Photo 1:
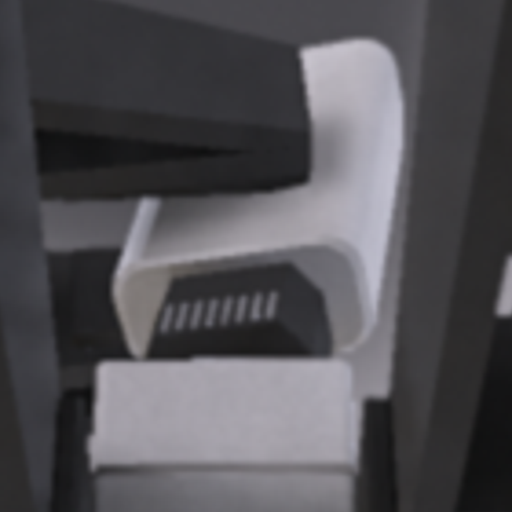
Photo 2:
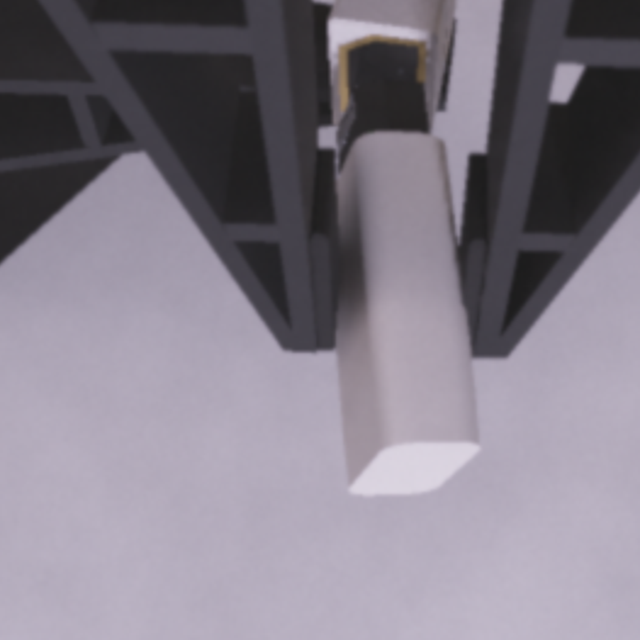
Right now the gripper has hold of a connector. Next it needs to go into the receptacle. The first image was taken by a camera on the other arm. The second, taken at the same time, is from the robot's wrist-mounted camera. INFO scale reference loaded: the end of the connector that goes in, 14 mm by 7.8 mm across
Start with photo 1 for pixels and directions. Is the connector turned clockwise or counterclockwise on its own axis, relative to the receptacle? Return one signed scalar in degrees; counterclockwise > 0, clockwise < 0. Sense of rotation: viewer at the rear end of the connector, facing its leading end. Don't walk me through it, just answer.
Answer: -14

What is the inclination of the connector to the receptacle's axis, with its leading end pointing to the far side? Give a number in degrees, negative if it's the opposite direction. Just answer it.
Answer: -15

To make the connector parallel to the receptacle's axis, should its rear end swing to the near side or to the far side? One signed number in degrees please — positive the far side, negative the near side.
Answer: -15
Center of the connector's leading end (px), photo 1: (226,371)
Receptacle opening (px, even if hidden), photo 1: (223,412)
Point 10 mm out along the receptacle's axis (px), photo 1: (223,313)
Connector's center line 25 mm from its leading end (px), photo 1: (267,208)
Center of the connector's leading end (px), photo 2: (376,112)
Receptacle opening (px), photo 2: (382,85)
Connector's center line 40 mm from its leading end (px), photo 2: (407,434)
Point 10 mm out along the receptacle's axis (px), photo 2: (367,149)
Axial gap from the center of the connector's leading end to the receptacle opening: 4 mm
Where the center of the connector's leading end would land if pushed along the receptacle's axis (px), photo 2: (381,86)
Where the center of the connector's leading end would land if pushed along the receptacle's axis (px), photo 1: (226,412)

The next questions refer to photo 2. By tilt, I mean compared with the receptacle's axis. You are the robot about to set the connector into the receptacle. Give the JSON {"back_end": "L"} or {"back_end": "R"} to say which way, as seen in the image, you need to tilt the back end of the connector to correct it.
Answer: {"back_end": "L"}

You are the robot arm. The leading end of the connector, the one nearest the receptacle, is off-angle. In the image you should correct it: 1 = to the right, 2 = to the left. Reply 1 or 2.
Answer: 1
